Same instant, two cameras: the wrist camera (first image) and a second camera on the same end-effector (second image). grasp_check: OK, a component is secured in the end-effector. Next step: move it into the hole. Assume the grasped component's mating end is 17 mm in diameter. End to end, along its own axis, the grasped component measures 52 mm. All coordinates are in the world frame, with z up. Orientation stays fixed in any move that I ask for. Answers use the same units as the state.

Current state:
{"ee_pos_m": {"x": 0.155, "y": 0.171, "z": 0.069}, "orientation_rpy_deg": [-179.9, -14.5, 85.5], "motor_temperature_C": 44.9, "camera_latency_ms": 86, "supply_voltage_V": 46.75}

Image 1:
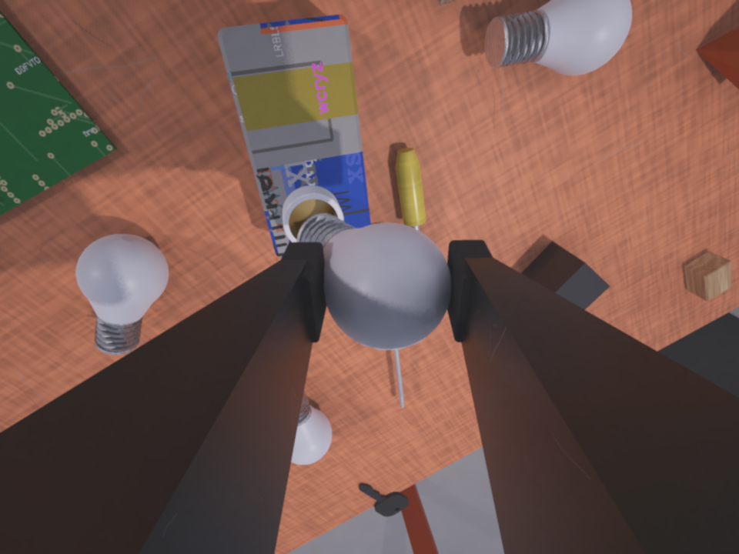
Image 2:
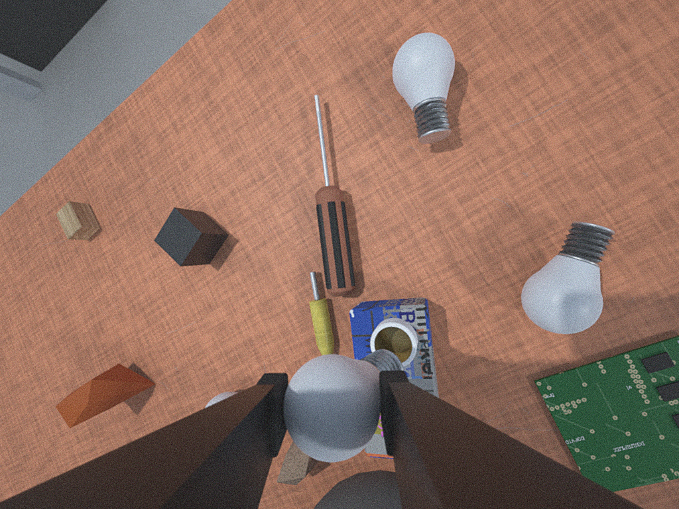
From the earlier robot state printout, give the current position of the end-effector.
{"x": 0.155, "y": 0.171, "z": 0.069}
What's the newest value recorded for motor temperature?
44.9 C
